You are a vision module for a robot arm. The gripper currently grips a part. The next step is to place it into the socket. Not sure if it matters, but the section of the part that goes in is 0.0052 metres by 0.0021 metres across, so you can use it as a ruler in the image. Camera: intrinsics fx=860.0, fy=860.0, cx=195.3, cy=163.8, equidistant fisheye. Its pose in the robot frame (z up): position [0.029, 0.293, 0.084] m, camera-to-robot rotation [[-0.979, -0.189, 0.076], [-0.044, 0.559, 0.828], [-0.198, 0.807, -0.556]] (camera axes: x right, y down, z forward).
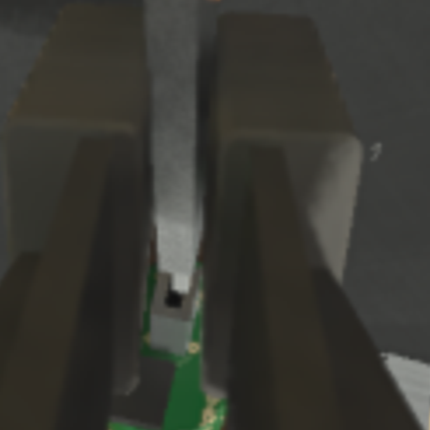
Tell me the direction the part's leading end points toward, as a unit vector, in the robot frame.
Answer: [-0.02, 1.00, -0.04]
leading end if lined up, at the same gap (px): [177, 268]
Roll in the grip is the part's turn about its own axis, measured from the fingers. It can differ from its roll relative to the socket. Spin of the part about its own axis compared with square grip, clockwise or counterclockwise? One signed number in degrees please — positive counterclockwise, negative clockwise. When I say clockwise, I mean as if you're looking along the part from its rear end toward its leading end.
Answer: -8.8
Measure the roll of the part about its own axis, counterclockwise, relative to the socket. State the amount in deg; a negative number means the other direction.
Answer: 0.7
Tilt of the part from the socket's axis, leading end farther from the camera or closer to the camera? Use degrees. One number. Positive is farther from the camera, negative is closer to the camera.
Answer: 2.0
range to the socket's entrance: 13.0 cm
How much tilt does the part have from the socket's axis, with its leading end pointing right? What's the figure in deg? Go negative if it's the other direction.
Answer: 1.7
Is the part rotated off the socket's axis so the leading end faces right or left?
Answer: right
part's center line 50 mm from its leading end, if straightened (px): [201, 37]
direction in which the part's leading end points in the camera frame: [-0.01, 0.53, 0.85]
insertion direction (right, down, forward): [-0.04, 0.56, 0.83]
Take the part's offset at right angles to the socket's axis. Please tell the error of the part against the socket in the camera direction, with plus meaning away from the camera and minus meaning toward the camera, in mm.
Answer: -1.1 mm
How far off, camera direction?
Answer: 1.1 mm too close to the camera.
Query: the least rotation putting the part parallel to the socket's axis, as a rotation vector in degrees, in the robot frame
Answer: [2, 0, -1]
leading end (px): [184, 275]
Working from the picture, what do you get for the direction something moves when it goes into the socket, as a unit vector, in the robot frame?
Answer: [0.00, 1.00, 0.00]
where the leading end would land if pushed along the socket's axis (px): [182, 297]
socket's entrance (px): [175, 290]
